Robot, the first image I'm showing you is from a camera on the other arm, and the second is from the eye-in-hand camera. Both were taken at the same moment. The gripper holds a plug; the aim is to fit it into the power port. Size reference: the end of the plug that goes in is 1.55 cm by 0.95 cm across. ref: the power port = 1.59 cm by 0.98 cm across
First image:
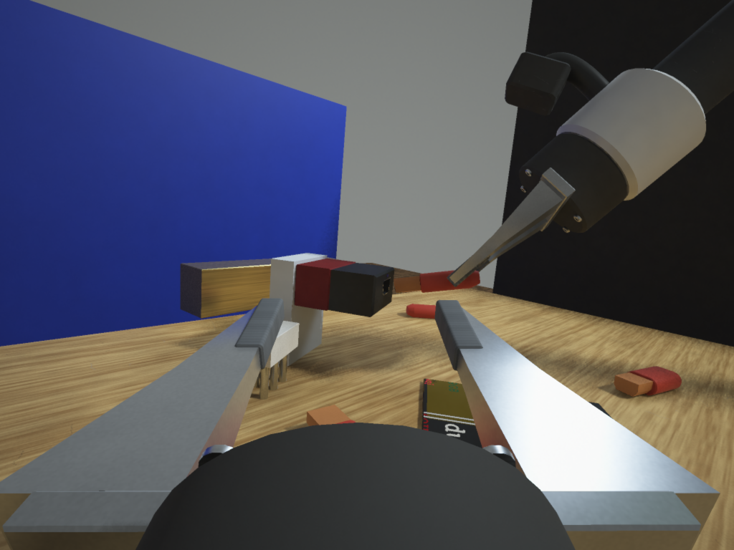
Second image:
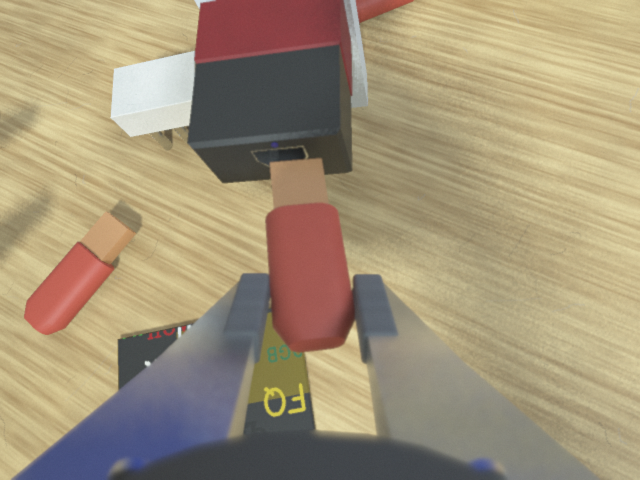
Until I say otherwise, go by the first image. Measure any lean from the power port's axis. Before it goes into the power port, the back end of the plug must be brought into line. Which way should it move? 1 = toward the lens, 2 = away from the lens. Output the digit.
1
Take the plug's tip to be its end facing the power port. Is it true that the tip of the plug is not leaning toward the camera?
No
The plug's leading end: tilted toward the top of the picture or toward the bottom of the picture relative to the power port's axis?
down
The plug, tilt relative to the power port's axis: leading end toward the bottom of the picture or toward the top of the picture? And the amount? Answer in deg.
down, 14°
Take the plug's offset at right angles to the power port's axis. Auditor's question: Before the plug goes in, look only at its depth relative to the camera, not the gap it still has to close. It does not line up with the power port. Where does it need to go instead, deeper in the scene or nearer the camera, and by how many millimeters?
Nearer the camera, 4.8 mm
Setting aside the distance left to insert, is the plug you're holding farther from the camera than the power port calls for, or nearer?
Farther
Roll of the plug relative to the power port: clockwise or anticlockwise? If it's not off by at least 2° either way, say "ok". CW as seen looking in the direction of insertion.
clockwise
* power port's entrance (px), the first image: (386, 286)
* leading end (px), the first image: (395, 286)
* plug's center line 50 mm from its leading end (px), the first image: (468, 278)
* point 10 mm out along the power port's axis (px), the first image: (400, 288)
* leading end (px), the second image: (296, 170)
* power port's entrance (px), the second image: (281, 156)
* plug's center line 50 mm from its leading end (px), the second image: (314, 319)
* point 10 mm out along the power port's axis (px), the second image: (280, 185)
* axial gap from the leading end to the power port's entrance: 0.0053 m
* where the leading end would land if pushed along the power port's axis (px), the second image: (296, 155)
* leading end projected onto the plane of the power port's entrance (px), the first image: (388, 285)
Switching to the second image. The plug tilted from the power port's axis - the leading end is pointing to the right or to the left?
left
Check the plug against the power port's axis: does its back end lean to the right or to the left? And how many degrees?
right, 6°
